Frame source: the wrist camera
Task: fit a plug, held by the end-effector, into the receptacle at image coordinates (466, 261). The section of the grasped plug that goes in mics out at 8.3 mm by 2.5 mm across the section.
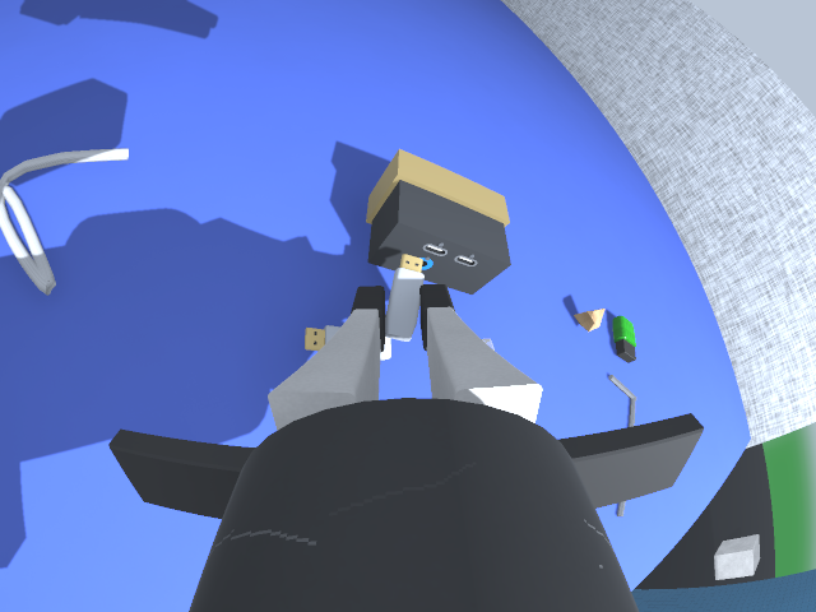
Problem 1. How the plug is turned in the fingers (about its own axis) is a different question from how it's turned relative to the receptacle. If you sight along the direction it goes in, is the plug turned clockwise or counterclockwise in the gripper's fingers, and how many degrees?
Clockwise, 15 degrees
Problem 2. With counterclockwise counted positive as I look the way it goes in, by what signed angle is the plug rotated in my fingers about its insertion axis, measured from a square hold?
-15°
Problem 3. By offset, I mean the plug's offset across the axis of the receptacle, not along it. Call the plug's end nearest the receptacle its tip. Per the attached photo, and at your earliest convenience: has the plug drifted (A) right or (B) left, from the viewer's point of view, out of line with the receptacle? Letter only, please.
B
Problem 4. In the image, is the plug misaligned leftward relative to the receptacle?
Yes
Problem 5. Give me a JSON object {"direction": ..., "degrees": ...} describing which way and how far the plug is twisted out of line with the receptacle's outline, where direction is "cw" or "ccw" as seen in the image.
{"direction": "ccw", "degrees": 12}
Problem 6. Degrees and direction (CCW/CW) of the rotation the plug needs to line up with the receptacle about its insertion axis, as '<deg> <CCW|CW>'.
12 CW
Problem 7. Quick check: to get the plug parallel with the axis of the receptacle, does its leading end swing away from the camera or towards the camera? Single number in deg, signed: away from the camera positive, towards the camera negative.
6
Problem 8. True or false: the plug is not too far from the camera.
True
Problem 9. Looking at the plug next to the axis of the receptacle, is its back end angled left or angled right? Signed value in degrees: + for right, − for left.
-9
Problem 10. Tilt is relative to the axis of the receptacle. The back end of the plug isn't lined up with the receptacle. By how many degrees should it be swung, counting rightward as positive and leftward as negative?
+9°
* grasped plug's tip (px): (412, 257)
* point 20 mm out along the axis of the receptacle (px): (469, 302)
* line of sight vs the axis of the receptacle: 54°
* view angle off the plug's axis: 60°
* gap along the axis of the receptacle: 6.9 mm
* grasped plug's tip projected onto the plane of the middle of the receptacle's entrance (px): (412, 243)
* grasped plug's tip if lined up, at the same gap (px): (467, 274)
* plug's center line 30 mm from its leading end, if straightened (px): (411, 328)
